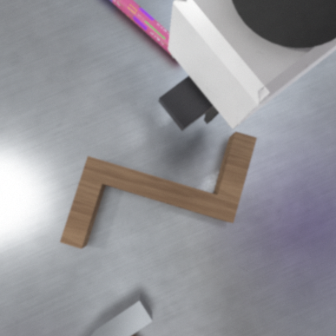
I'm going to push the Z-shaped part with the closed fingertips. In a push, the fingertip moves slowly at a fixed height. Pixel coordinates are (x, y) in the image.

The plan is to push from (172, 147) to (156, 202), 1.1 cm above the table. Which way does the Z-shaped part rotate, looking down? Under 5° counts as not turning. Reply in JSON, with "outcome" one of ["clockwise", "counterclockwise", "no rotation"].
{"outcome": "no rotation"}
